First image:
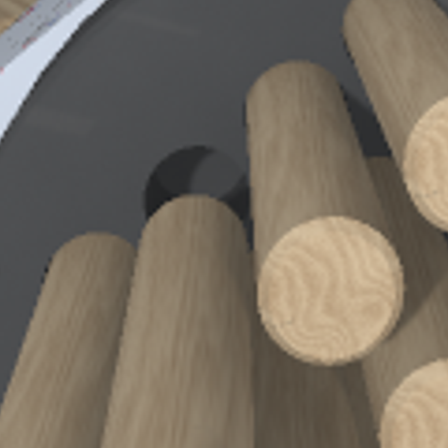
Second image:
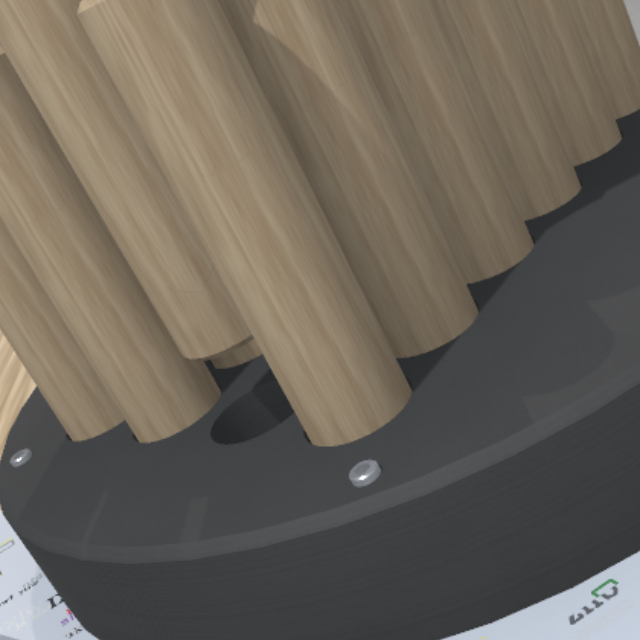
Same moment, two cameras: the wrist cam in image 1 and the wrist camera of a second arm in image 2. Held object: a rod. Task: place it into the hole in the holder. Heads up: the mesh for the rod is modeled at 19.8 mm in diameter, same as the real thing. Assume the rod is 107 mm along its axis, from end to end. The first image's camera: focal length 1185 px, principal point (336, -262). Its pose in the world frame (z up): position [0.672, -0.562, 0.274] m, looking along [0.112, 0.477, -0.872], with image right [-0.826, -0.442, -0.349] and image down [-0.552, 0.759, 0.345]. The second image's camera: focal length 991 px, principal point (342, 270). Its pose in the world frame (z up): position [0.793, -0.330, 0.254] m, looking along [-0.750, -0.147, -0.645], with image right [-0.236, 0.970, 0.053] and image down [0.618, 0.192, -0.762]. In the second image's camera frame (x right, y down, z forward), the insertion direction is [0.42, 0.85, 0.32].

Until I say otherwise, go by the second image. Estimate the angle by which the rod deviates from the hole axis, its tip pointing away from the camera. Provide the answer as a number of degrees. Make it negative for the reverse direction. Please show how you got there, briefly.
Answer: If it were straight, the rod would be seen about 71° from end-on
It's seen about 71° from end-on
Its tail end leans 71 - 71 = 0°
Answer: 0
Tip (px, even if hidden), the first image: (193, 246)
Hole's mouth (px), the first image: (197, 199)
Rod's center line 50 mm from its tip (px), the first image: (182, 389)
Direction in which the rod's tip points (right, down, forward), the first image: [-0.09, 0.02, 1.00]
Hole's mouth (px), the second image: (259, 409)
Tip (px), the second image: (232, 334)
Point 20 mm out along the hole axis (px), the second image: (210, 323)
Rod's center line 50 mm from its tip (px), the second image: (96, 93)
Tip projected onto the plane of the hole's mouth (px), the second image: (271, 403)
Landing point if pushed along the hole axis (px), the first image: (196, 212)
